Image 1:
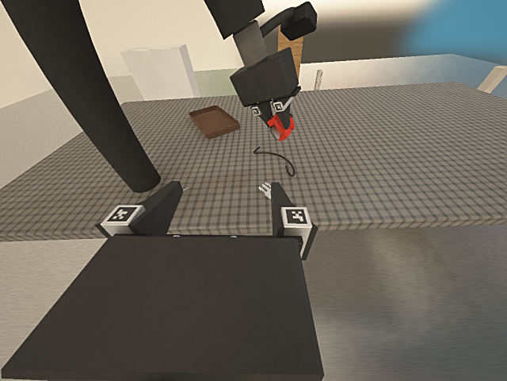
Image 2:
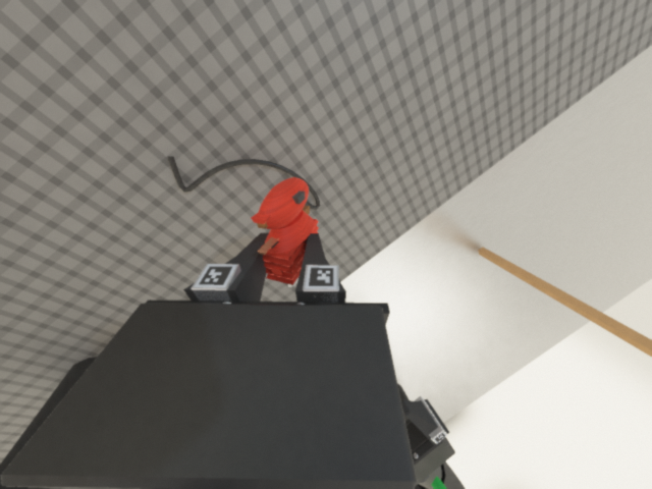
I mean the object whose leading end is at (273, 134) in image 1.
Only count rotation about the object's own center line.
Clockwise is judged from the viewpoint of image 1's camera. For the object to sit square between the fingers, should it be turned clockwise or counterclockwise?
clockwise
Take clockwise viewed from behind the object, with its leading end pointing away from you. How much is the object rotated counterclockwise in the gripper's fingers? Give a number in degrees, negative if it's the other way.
-19
